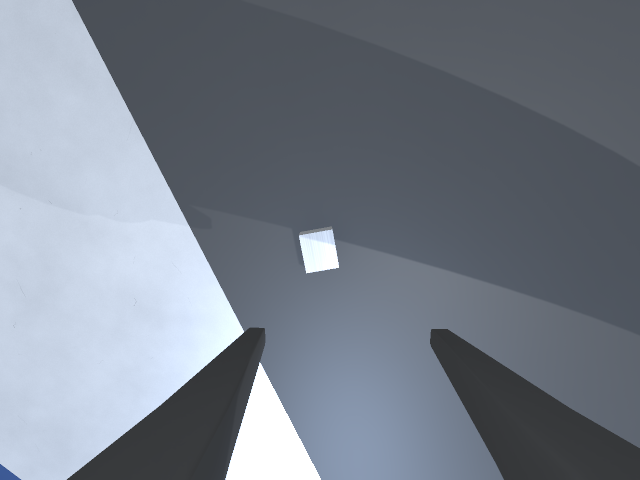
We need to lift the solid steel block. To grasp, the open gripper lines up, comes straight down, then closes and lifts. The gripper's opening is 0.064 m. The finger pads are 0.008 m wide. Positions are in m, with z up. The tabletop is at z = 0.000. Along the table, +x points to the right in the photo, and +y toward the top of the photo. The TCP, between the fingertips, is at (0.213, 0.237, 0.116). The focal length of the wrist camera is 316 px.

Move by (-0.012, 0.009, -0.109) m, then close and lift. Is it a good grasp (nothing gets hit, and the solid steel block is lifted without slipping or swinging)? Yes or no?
Yes

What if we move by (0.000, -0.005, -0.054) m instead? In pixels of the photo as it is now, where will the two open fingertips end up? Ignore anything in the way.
(282, 296) and (397, 297)

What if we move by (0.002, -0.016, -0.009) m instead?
(274, 360) and (425, 361)

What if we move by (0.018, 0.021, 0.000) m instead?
(310, 284) and (481, 285)

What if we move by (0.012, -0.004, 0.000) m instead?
(296, 344) and (461, 345)
